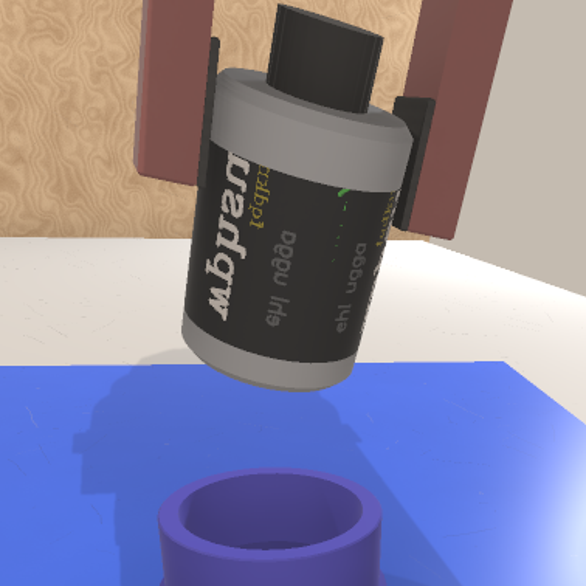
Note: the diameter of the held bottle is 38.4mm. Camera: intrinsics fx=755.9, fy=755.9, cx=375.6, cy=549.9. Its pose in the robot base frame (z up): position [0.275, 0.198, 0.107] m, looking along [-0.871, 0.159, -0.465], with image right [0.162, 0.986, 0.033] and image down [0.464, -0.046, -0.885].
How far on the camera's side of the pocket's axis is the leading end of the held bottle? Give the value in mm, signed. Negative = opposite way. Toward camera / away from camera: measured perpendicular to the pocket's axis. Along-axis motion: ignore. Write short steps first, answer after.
Lower end at (268, 354), pocket at (271, 507)
Gap along the axis ≈ 38.5 mm
Pushed straight in, it lands at (273, 510)
Its miss has a component of 3.1 px nearer to the camera
Scale that way ≈ 1.68 px/mm
Offset = 3.1 / 1.68 = 1.8 mm
=> 1.8

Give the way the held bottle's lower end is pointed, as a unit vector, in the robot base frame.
[-0.19, -0.20, -0.96]

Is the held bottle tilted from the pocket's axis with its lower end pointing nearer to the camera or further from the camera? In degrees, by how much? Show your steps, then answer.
If it were straight, the held bottle would be seen about 77° from end-on
It's seen about 67° from end-on
Its top leans 77 - 67 = 10° nearer to the camera, so its lower end points further from the camera
=> Further, 10 deg

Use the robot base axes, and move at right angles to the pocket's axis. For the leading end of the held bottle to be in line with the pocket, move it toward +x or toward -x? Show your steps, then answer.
Move to the right ≈ -0.3 mm, along [0.03, 1.00, 0.00]
Move further from the camera ≈ 1.8 mm, along [-1.00, 0.03, 0.00]
x: -0.3 × 0.03 + 1.8 × -1.0 = -1.8 mm
=> -x

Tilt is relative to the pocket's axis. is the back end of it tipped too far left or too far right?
right

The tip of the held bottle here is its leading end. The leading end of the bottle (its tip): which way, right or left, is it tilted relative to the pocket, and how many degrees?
Left, 12°

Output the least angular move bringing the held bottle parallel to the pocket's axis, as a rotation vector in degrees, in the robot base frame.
[12, -11, 0]

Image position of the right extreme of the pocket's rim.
(362, 505)

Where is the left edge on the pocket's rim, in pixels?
(178, 509)

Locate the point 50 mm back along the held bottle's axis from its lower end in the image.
(315, 106)

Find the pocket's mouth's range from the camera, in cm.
19.1 cm

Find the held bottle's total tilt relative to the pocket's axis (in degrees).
16 deg
